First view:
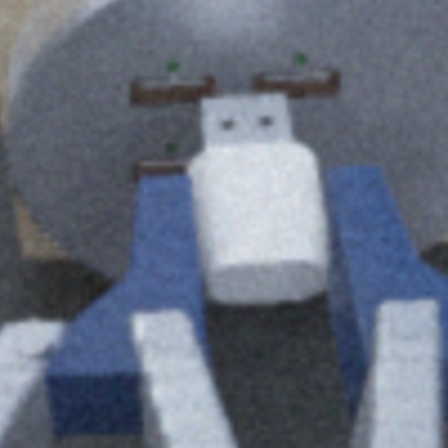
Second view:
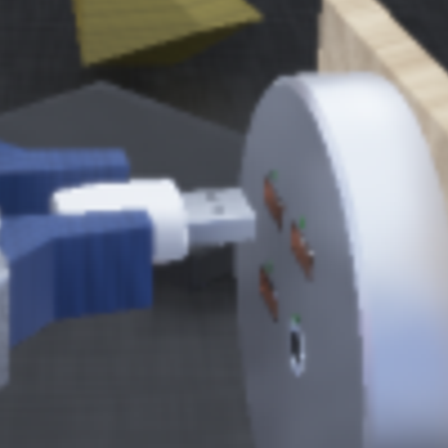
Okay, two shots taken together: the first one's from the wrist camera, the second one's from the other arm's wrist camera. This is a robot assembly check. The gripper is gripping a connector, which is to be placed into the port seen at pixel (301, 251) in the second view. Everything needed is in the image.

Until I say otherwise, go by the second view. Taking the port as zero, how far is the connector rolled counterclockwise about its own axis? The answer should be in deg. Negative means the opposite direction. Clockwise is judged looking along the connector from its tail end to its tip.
1

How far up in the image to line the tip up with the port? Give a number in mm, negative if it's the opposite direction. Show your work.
Tip at (247, 213), port at (301, 251)
Gap along the axis ≈ 7.1 mm
Pushed straight in, it lands at (288, 211)
Its miss has a component of 40.8 px up in the image
Scale that way ≈ 6.02 px/mm
Offset = 40.8 / 6.02 = 6.8 mm
=> -6.8

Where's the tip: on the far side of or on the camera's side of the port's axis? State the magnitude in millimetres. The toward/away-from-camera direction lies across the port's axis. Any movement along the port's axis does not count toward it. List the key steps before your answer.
The second view: tip at (247, 213), port at (301, 251)
The first view: tip at (242, 106), port at (296, 84)
Let g be the gap along the axis, d the offset away from the second view's camera, and s the offset downward in the second view
s ≈ -6.8 mm
In the second view it looks 8.6 mm out along the axis: 0.97 g + 0.26 d = 8.6
In the first view it looks -8.1 mm across the axis (right is positive): -0.97 d + 0.24 s = -8.1
Solving: g = 7.1 mm, d = 6.7 mm
=> 6.7 mm to the far side
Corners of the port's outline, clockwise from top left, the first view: (256, 74), (339, 70), (335, 94), (254, 98)
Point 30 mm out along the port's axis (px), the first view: (325, 238)
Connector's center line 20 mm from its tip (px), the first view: (256, 211)
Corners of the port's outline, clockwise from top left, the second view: (292, 221), (312, 254), (310, 281), (291, 247)
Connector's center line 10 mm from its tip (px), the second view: (189, 218)
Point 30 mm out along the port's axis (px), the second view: (120, 264)
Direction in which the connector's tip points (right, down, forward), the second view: [0.96, -0.04, 0.27]
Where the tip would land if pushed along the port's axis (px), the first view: (237, 72)

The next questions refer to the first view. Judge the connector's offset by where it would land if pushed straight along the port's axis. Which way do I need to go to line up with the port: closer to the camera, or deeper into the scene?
Deeper into the scene.
